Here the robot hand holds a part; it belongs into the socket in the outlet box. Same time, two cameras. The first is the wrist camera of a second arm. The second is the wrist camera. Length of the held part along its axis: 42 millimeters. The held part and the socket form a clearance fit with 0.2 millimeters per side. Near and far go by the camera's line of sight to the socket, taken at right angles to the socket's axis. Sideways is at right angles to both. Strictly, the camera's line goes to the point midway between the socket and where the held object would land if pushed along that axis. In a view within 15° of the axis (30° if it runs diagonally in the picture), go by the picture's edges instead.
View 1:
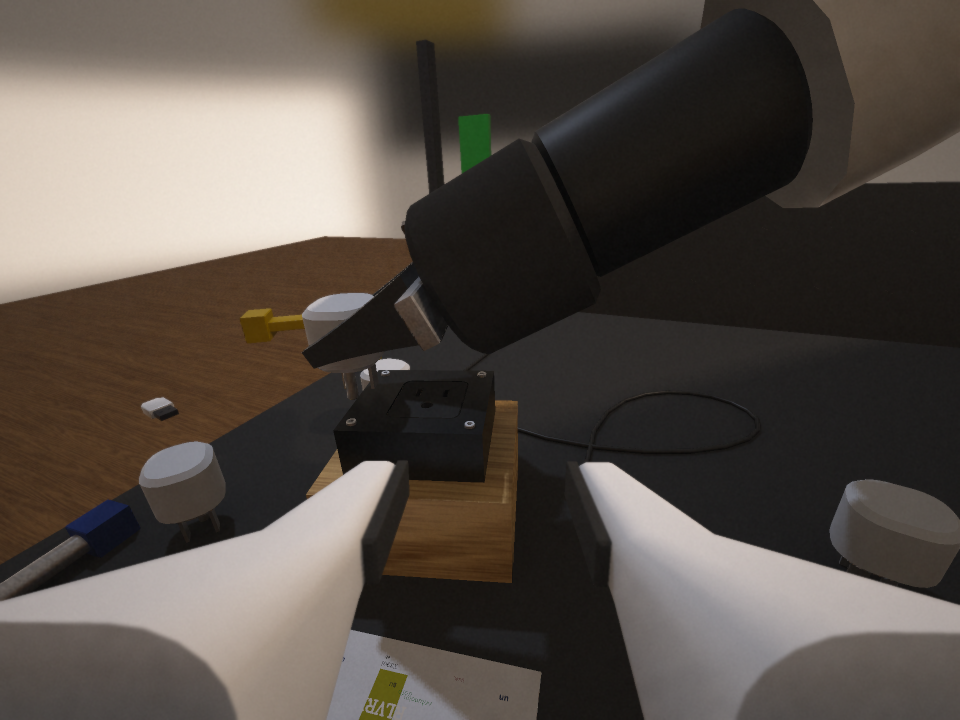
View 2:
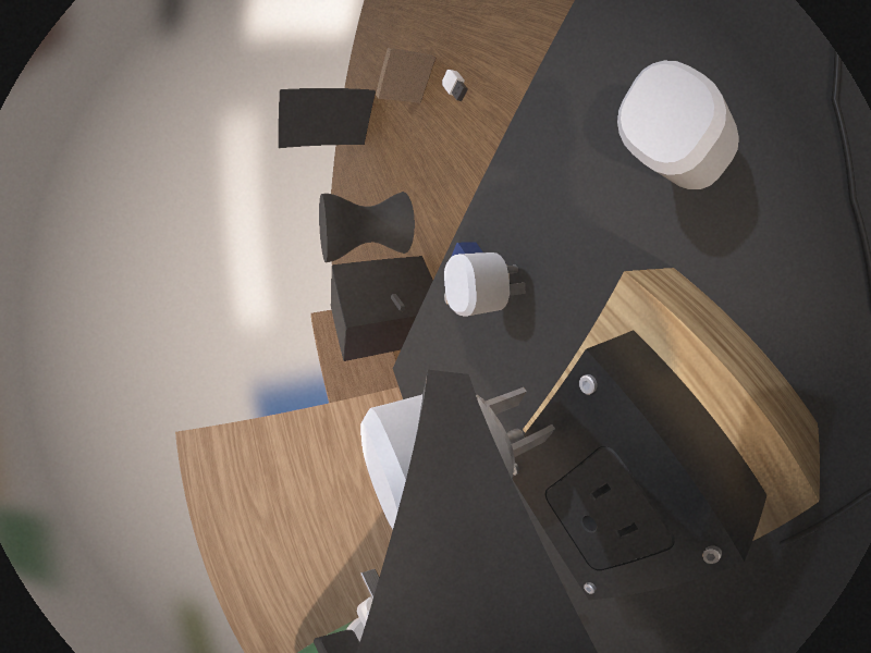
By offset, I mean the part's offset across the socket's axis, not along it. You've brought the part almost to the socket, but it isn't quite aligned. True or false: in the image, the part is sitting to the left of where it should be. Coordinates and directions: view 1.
True

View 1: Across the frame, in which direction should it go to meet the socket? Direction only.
right

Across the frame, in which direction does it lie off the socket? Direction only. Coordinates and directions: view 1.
left

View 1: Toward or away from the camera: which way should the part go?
Toward the camera

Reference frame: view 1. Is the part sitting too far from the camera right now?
Yes

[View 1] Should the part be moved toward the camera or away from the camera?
toward the camera
